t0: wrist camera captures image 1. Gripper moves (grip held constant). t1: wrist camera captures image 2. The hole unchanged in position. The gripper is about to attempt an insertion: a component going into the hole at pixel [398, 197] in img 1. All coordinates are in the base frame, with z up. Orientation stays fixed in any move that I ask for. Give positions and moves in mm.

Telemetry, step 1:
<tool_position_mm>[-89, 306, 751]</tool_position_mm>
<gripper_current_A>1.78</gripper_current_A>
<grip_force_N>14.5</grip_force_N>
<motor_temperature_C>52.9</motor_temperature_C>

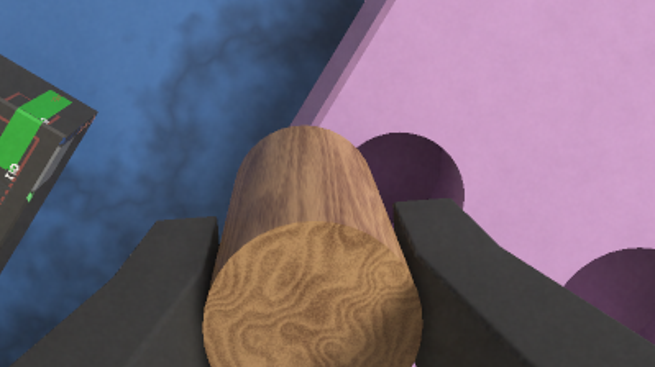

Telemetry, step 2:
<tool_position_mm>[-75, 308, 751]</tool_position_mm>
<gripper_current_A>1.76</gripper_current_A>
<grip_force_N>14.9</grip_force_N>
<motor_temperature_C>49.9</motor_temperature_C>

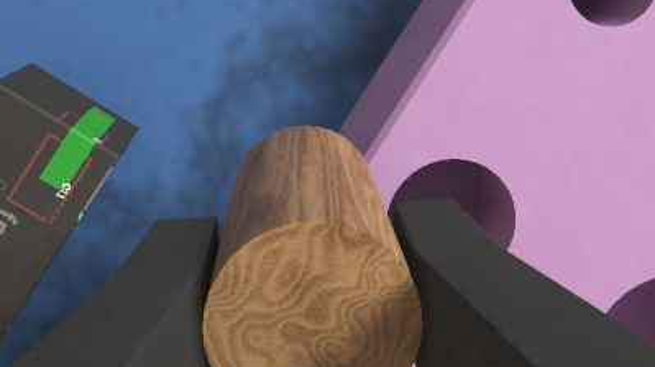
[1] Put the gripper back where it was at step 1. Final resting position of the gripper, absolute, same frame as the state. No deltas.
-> [-89, 306, 751]
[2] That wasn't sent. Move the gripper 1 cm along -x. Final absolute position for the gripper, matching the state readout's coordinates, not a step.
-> [-85, 308, 751]
